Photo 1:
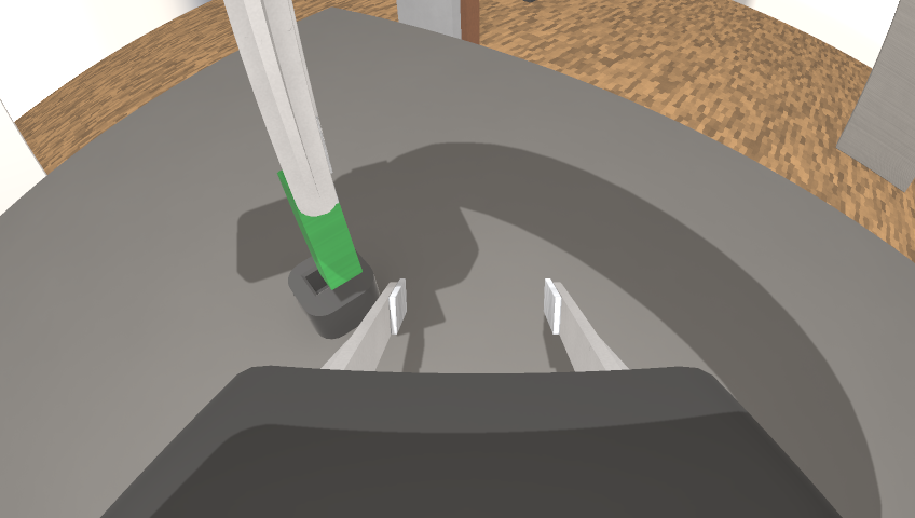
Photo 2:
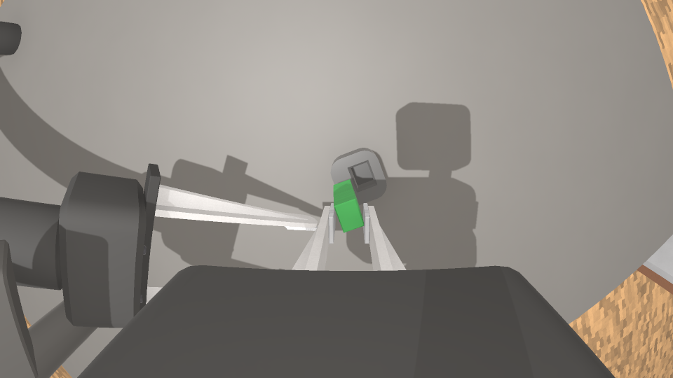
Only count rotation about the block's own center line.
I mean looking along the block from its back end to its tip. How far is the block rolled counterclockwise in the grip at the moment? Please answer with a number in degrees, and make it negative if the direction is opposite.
19.2

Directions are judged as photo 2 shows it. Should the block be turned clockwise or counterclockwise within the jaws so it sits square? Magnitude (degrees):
19.2° clockwise
